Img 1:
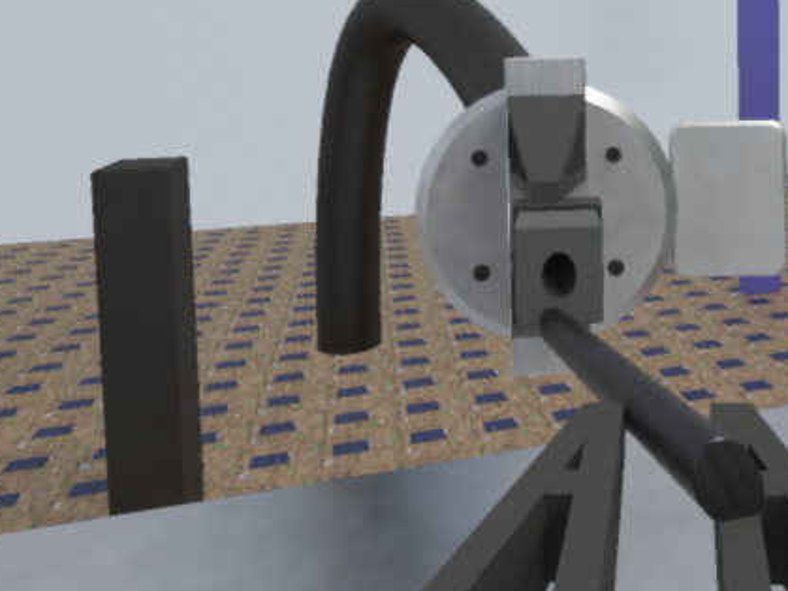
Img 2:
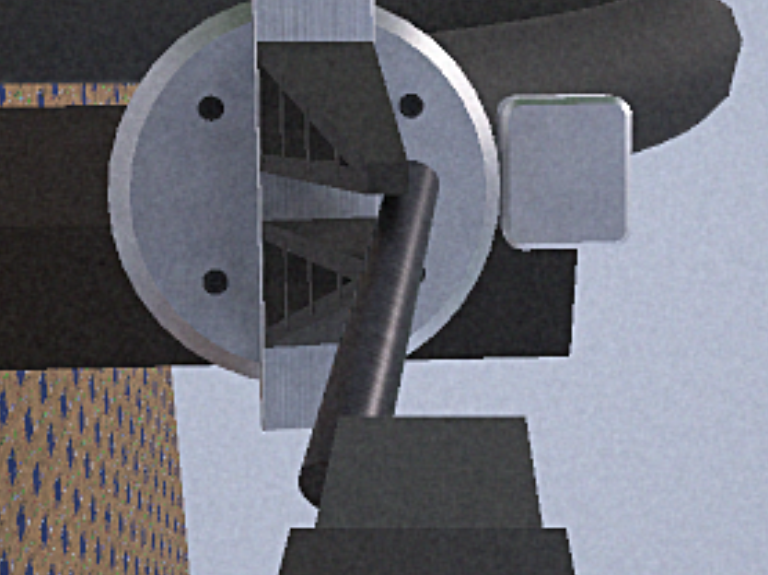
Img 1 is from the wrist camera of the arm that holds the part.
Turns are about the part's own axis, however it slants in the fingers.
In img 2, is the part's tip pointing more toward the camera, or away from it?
toward

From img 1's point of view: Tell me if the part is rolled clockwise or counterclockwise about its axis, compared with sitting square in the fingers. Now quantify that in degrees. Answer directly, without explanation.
counterclockwise, 28°

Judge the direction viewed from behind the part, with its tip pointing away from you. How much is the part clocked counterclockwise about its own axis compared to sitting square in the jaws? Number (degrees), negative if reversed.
+28

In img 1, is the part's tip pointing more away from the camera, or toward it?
away
